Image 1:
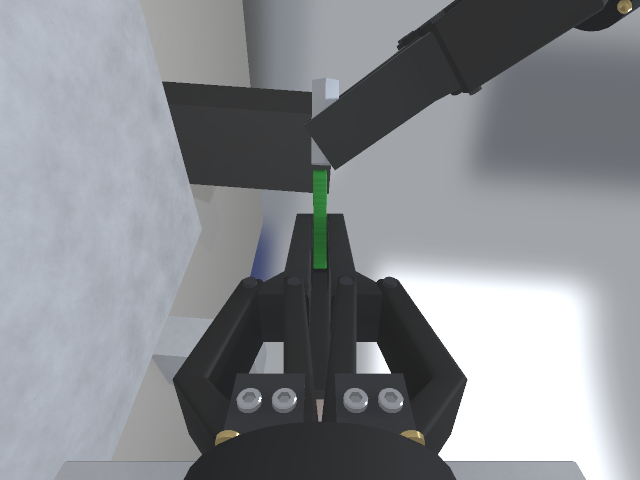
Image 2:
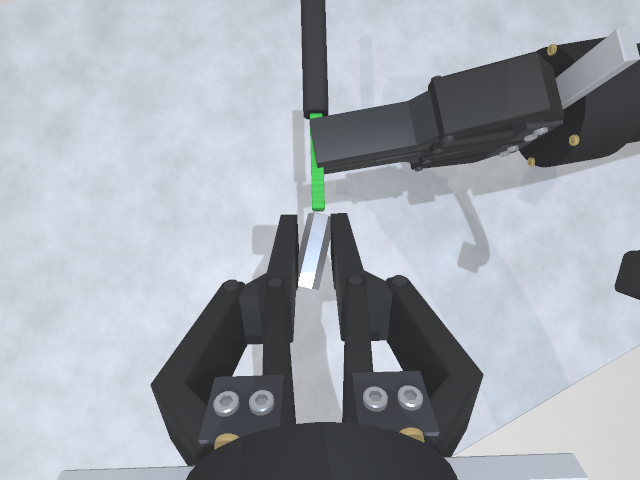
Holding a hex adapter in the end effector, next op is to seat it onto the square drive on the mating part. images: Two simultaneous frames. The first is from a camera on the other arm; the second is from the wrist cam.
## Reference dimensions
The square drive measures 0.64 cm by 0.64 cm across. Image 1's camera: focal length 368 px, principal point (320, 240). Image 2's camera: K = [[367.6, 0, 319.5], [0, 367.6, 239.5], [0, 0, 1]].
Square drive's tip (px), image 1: (319, 170)
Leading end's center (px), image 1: (324, 164)
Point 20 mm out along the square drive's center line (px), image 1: (319, 124)
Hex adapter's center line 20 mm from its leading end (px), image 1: (324, 118)
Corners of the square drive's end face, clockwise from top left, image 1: (314, 169), (325, 169), (325, 171), (314, 171)
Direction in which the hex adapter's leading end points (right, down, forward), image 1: [-0.01, 0.99, 0.13]
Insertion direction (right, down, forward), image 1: [0.00, 0.93, 0.37]
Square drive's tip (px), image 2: (318, 210)
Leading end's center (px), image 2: (321, 215)
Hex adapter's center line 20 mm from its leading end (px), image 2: (312, 255)
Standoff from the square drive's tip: 2.9 mm
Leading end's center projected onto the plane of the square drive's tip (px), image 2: (321, 210)
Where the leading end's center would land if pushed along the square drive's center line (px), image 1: (324, 170)

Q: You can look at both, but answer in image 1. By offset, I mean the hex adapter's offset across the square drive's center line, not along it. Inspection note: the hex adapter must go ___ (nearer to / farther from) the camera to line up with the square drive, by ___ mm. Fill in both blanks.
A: Farther from, 1.4 mm

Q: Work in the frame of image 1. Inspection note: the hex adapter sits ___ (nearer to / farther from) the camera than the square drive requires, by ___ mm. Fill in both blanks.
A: Nearer to, 1.4 mm

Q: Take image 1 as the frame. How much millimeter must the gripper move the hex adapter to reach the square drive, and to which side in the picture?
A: 2.0 mm to the left

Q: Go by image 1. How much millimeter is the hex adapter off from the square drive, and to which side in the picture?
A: 2.0 mm to the right

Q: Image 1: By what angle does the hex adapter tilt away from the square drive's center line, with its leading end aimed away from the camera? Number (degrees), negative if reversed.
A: -14

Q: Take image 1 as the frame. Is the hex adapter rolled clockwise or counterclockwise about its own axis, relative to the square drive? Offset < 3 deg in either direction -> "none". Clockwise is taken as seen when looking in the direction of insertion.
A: Clockwise
